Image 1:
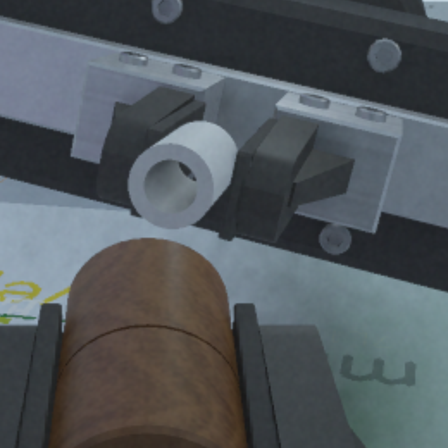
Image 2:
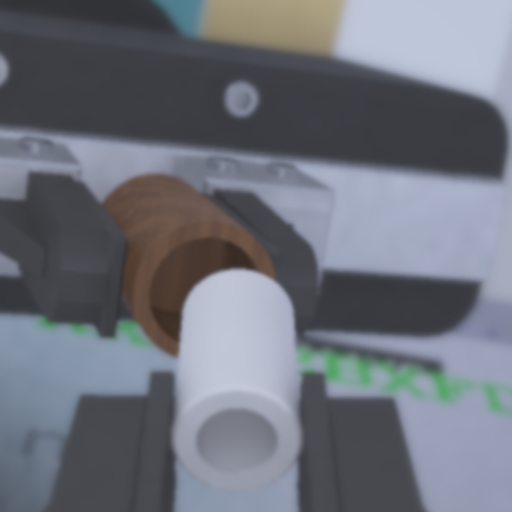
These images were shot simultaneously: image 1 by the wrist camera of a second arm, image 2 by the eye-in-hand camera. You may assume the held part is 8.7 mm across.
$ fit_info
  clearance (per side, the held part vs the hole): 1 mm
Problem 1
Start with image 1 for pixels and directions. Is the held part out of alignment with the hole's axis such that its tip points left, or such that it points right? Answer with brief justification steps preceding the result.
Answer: Tip at (170, 186)
10 mm back along its center line: (190, 168)
If it were straight, that would be at (168, 145)
The difference has a component of 21.4 px right
At about 9.27 px/mm, that's 21.4 / 9.27 = 2.3 mm
Its back end leans asin(2.3 / 10) = 13° that way, so its tip points left
So: Left
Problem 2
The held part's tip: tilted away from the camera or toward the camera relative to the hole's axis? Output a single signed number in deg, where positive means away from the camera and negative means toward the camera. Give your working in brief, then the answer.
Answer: Tip at (170, 186)
10 mm back along its center line: (190, 168)
If it were straight, that would be at (168, 145)
The difference has a component of 21.2 px away from the camera
At about 8.45 px/mm, that's 21.2 / 8.45 = 2.5 mm
Its back end leans asin(2.5 / 10) = 14° that way, so its tip points toward the camera
So: -14
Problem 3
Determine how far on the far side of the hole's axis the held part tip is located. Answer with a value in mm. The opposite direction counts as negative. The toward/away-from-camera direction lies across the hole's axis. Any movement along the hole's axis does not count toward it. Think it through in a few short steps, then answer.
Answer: Image 1: tip at (170, 186), hole at (147, 308)
Image 2: tip at (238, 318), hole at (205, 292)
Let g be the gap along the axis, d the offset away from image 1's camera, and s the offset to the right in image 1
s ≈ 2.3 mm
In image 1 it looks 12.0 mm out along the axis: 0.55 g - 0.84 d + 0.02 s = 12.0
In image 2 it looks 3.2 mm out along the axis: 0.38 g + 0.62 d - 0.69 s = 3.2
Solving: g = 17.3 mm, d = -2.9 mm
So: -2.9
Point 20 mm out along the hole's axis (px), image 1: (147, 201)
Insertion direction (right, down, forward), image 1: [0.00, 0.49, -0.87]
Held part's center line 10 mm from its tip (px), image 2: (237, 389)
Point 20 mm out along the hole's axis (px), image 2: (269, 365)
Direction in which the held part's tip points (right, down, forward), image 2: [0.00, -0.47, 0.88]
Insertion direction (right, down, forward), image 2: [-0.28, -0.27, 0.92]
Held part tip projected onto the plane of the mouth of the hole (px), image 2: (186, 261)
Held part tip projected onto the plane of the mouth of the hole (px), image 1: (174, 278)
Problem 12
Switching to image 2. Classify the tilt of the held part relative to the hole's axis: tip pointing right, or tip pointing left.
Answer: Right
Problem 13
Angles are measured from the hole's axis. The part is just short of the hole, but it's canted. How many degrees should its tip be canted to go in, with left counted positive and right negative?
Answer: +16°
